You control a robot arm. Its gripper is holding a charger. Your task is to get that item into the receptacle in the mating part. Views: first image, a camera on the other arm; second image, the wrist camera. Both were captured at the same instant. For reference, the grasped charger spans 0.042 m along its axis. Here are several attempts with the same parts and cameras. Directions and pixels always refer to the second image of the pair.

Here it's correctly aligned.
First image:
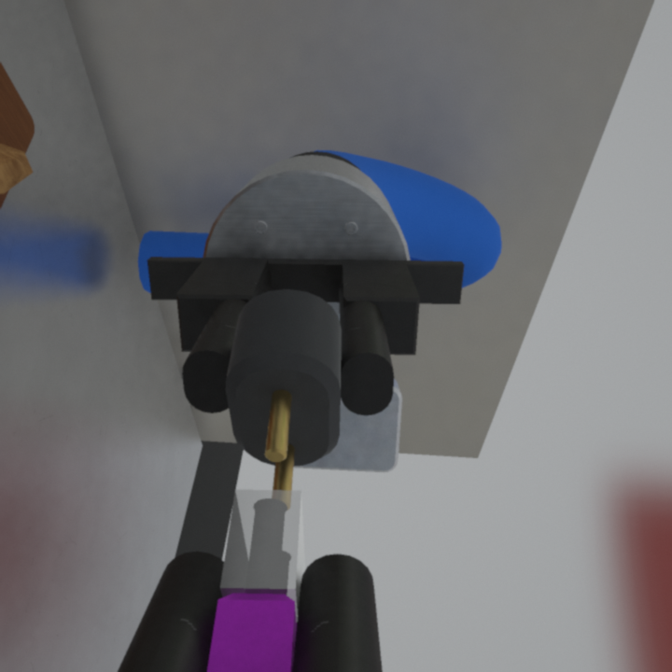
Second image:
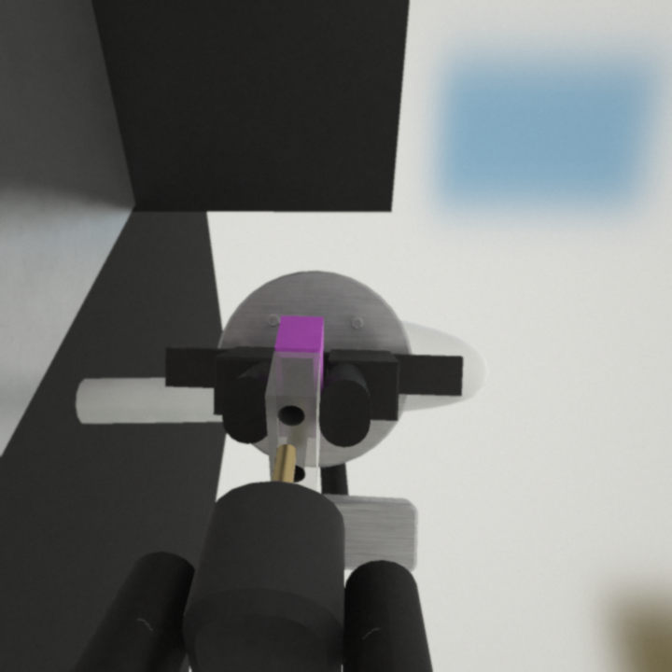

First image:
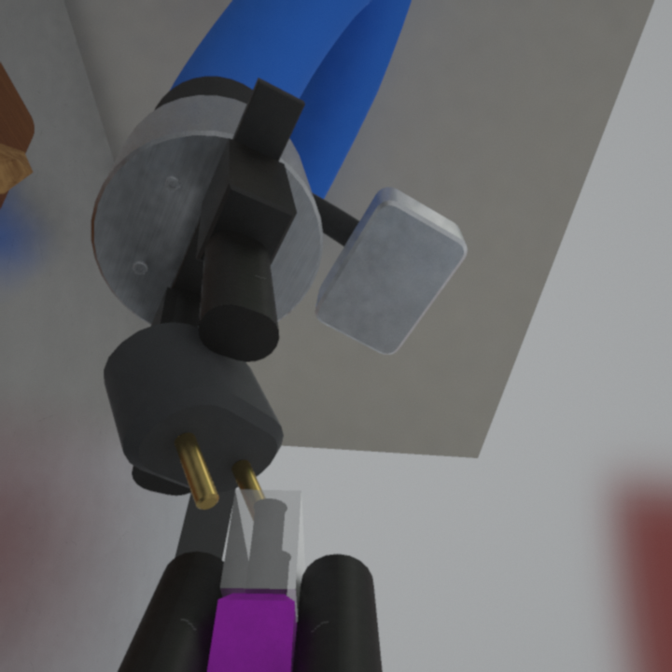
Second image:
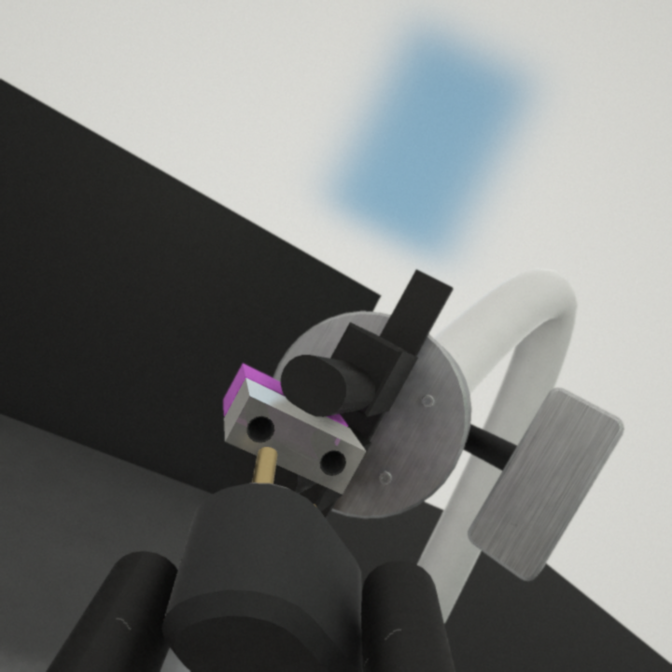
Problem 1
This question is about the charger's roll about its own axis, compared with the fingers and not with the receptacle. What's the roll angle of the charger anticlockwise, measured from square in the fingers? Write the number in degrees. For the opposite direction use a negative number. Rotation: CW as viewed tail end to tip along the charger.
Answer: 27
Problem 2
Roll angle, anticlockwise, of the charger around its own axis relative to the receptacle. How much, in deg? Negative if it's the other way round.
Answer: -33
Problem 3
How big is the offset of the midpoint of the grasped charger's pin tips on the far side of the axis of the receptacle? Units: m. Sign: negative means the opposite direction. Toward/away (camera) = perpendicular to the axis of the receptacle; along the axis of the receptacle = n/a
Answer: 0.006
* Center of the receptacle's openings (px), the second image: (297, 446)
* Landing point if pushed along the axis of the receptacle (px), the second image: (286, 475)

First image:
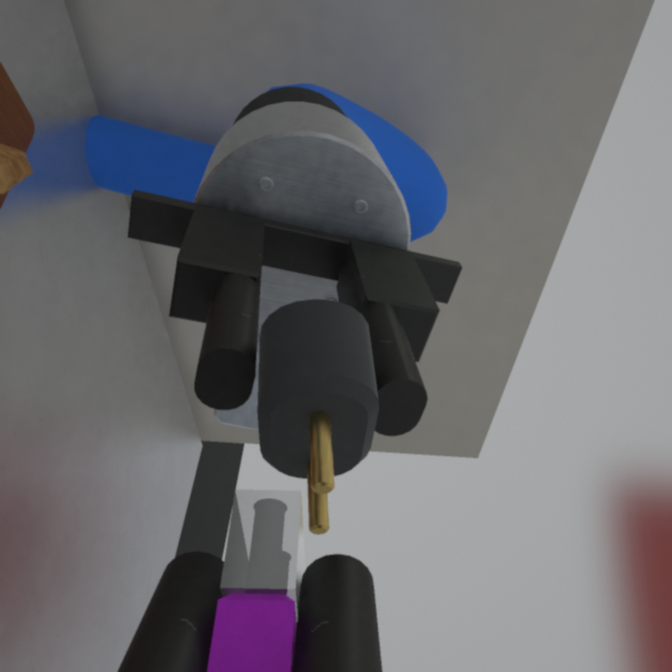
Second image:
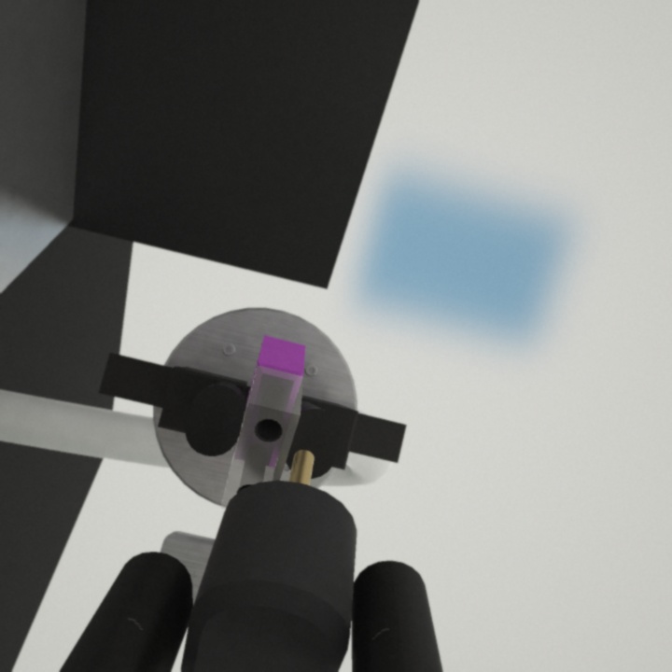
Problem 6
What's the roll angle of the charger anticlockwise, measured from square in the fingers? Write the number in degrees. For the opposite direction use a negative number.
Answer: -12
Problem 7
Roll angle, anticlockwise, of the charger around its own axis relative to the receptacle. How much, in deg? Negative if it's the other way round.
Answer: 3
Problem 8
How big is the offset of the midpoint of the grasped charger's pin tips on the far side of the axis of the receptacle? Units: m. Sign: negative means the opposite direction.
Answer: 0.002
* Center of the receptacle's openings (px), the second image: (258, 463)
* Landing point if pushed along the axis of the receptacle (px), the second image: (296, 473)
